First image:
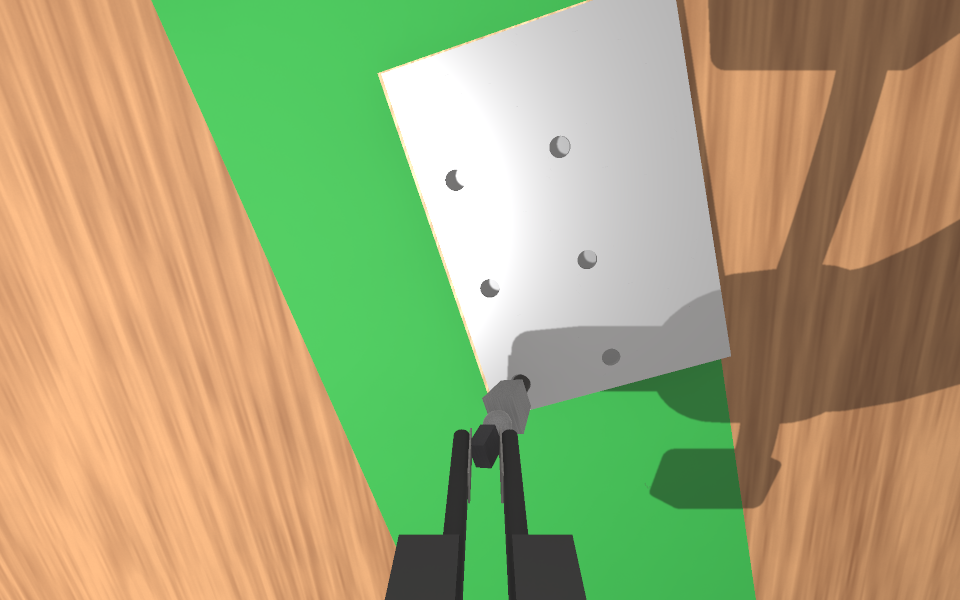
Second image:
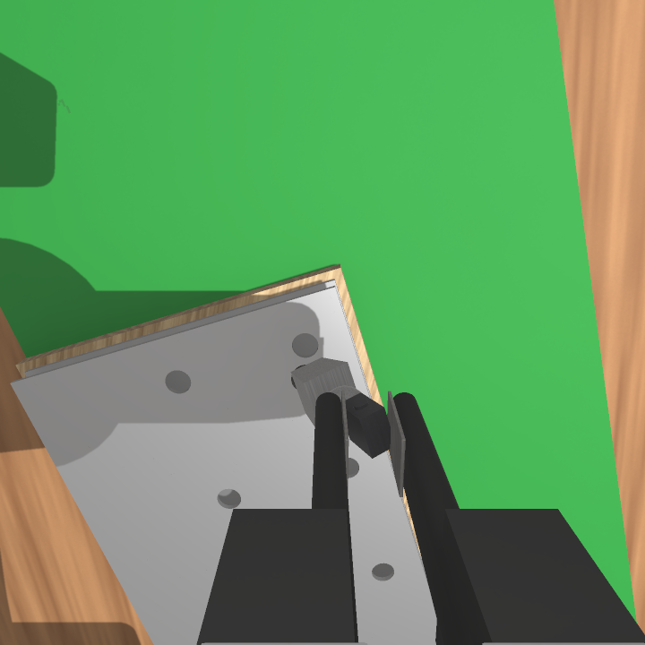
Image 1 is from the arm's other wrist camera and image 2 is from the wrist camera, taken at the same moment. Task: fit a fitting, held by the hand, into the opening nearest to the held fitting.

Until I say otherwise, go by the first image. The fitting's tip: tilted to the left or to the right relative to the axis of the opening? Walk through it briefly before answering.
Tip at (522, 382)
30 mm back along its center line: (498, 423)
If it were straight, that would be at (528, 417)
The difference has a component of 30.2 px to the left
At about 2.45 px/mm, that's 30.2 / 2.45 = 12.3 mm
Its tail end leans asin(12.3 / 30) = 24° that way, so its tip points to the right
So: right
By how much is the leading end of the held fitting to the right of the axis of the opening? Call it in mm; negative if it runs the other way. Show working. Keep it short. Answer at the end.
Tip at (522, 382), opening at (519, 382)
Gap along the axis ≈ 11.7 mm
Pushed straight in, it lands at (520, 370)
Its miss has a component of 2.6 px to the right
Scale that way ≈ 2.02 px/mm
Offset = 2.6 / 2.02 = 1.3 mm
So: 1.3
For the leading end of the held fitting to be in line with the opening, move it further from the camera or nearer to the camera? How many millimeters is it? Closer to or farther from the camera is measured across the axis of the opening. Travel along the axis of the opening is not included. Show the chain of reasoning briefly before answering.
The first image: tip at (522, 382), opening at (519, 382)
The second image: tip at (303, 377), opening at (305, 345)
Let g be the gap along the axis, d the offset away from the first image's camera, and s the offset to the right in the first image
s ≈ 1.3 mm
In the first image it looks 0.1 mm out along the axis: 0.48 g + 0.88 d - 0.01 s = 0.1
In the second image it looks 10.2 mm out along the axis: 0.37 g - 0.89 d + 0.24 s = 10.2
Solving: g = 11.7 mm, d = -6.2 mm
So: 6.2 mm further
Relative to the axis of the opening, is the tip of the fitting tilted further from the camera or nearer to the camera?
nearer
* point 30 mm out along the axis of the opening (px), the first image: (524, 415)
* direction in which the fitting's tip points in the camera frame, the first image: [0.39, -0.41, 0.83]
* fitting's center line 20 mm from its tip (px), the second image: (327, 395)
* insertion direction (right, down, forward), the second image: [0.00, -0.31, 0.95]
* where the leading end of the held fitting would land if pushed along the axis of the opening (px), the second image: (304, 362)
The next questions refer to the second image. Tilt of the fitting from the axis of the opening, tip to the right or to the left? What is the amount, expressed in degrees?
22° left
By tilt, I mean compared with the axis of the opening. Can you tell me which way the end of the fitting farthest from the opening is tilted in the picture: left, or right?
Right
